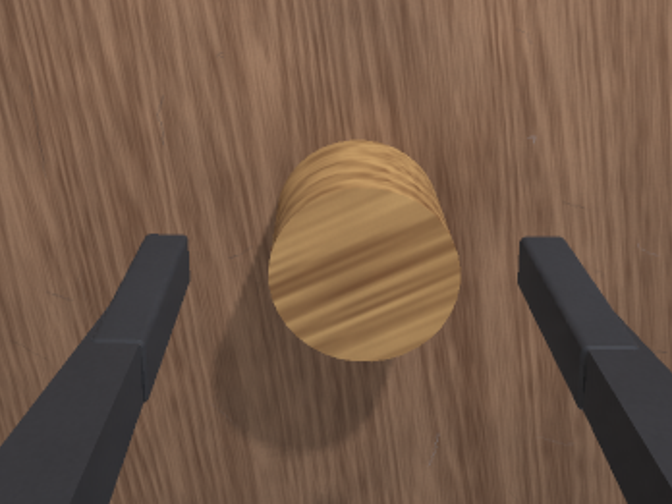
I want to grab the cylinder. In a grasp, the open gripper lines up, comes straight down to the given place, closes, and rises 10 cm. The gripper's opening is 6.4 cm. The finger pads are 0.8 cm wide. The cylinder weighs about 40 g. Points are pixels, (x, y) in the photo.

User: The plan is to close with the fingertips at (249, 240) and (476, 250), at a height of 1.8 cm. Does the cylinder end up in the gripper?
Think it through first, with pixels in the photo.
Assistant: Way in: clear.
The fingers overlap it by 1.6 cm from their tips.
Width at the pads: 4.9 cm
Once gripped, the pads press on it head-on.
Weight: about 40 g
Center of mass: (360, 244), 0.0 cm horizontally from the middle of where it's gripped
The pads can hold that.
Answer: Yes.
